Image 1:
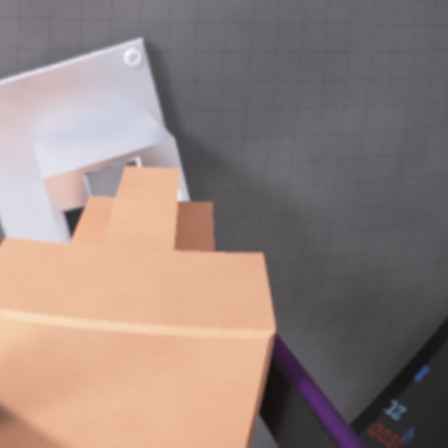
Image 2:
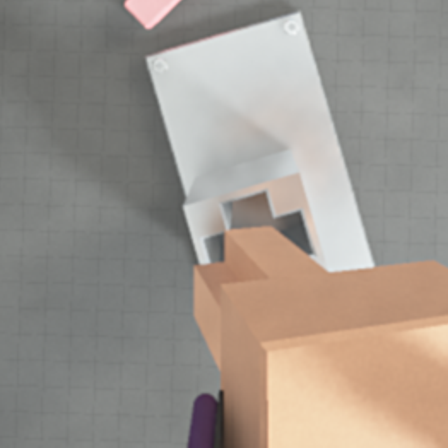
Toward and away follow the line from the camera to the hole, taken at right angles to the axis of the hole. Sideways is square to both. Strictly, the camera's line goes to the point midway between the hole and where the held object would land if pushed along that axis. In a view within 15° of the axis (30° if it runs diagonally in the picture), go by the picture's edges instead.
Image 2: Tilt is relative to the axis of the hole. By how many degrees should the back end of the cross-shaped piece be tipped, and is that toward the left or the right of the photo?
16°, toward the left.

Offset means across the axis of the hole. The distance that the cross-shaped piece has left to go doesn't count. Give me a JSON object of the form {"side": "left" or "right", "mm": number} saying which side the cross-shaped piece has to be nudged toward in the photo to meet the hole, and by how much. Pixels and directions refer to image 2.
{"side": "right", "mm": 3.4}

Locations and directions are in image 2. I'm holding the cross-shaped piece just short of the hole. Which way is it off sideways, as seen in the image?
Left.

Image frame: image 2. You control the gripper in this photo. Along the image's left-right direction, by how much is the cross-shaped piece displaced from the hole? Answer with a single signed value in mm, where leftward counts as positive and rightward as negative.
+3.4 mm

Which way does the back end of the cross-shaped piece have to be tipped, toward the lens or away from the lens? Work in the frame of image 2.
Away from the lens

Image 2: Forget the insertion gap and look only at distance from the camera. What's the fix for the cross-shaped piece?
Move it toward the camera.

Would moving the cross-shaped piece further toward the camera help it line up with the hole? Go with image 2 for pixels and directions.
Yes

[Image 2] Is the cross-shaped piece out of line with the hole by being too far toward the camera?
No

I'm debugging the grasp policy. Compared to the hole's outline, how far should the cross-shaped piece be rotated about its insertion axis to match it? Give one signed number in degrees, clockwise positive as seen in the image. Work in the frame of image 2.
-16°

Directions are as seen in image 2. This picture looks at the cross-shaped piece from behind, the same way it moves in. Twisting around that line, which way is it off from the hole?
Clockwise.

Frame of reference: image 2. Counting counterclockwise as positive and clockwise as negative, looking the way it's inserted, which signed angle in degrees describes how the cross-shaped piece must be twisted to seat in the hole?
16°
